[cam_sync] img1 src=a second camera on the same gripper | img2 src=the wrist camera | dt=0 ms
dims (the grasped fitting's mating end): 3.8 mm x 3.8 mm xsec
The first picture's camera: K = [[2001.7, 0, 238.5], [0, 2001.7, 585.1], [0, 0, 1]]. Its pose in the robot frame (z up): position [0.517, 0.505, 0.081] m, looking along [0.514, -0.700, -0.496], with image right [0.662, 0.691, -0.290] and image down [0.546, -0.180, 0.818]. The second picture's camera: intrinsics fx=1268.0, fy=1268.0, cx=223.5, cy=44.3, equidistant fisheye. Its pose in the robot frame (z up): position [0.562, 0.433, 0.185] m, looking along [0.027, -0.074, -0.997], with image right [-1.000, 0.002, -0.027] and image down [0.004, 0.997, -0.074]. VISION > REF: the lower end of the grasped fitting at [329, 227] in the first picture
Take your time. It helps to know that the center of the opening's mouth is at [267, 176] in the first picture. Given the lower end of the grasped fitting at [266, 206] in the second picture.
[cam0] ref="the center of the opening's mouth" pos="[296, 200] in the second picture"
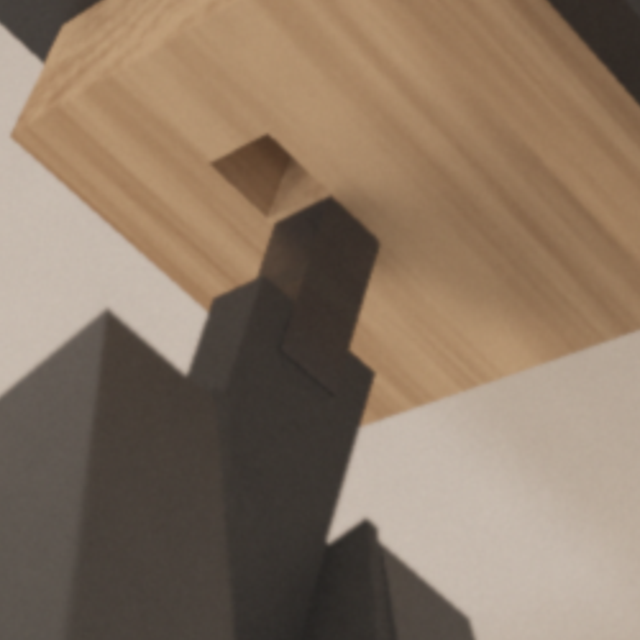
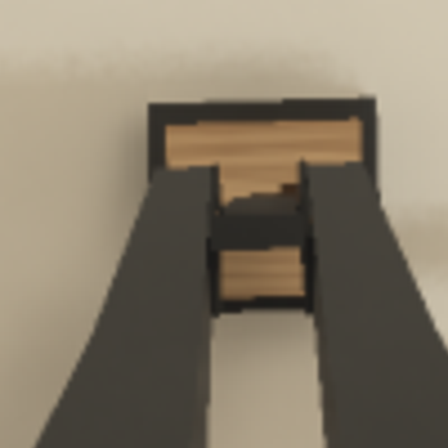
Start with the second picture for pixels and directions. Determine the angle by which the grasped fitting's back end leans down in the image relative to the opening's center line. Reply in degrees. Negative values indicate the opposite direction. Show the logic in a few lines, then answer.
Tip at [266, 206]
30 mm back along its center line: [260, 224]
If it were straight, that would be at [268, 220]
The difference has a component of 4.4 px down in the image
At about 9.07 px/mm, that's 4.4 / 9.07 = 0.5 mm
Its back end leans asin(0.5 / 30) = 1° that way, so its tip points up in the image
Final answer: 1
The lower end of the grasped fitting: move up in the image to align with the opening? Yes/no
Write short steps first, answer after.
Tip at [266, 206], opening at [296, 200]
Gap along the axis ≈ 0.2 mm
Pushed straight in, it lands at [266, 205]
Its miss has a component of 5.7 px down in the image
Scale that way ≈ 7.47 px/mm
Offset = 5.7 / 7.47 = 0.8 mm
Final answer: Yes
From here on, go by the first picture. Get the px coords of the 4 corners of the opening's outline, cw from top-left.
[208, 163], [268, 132], [327, 190], [266, 218]
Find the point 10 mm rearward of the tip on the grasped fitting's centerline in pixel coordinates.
[279, 385]
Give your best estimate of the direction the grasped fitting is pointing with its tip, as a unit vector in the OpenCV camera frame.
[0.26, -0.83, 0.49]
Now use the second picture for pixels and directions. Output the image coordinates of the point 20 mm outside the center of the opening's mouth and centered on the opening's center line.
[301, 208]
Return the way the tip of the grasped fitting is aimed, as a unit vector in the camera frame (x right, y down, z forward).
[0.06, 0.06, 1.00]
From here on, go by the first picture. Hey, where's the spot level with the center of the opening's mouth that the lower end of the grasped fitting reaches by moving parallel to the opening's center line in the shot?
[330, 224]
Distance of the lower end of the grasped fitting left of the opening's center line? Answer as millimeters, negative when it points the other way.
-3.7
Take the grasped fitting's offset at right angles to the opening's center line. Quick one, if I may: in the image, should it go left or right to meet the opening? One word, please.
left
